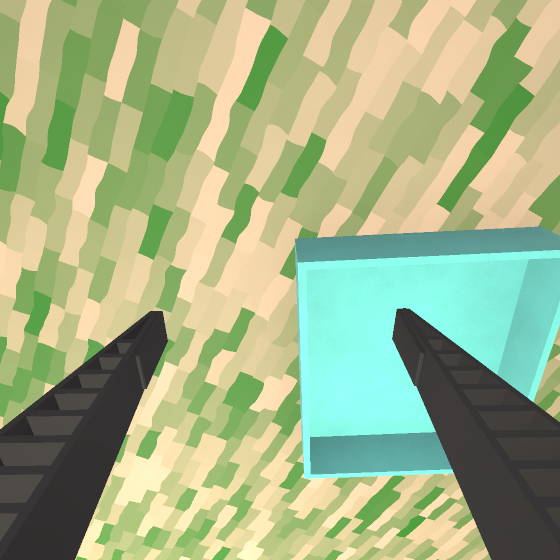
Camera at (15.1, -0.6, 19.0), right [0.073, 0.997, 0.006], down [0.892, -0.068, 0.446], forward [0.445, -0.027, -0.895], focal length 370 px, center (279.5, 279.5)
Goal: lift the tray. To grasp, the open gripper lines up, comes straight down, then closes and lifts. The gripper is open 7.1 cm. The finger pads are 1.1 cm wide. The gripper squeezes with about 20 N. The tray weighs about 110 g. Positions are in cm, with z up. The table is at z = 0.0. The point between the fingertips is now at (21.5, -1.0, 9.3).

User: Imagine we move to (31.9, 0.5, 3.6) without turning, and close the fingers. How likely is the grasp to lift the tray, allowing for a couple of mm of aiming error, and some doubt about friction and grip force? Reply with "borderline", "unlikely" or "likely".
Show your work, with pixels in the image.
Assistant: Open fingertips: (257, 421) and (381, 420)
Their height above the table: 3.6 cm
Way in: clear.
Between the pads: nothing. They close 0.4 cm short of it.
Answer: unlikely

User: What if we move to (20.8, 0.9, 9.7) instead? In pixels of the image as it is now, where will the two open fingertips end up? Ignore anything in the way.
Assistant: (224, 311) and (466, 308)

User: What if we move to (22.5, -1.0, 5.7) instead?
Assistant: (194, 299) and (367, 297)

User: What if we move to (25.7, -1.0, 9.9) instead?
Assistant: (186, 437) and (391, 435)
